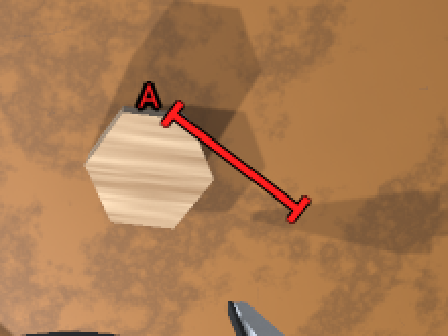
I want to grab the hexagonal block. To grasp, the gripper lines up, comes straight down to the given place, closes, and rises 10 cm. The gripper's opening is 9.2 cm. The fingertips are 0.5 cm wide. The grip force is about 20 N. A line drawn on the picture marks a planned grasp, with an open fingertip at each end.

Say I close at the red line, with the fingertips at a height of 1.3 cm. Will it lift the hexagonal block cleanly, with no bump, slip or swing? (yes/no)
no
